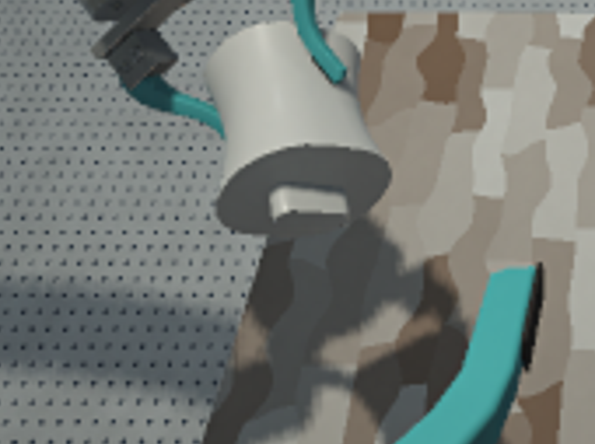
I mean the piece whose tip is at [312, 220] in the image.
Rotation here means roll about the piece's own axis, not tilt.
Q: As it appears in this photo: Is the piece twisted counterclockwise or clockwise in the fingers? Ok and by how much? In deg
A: 11° counterclockwise
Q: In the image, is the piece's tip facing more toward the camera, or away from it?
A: Toward
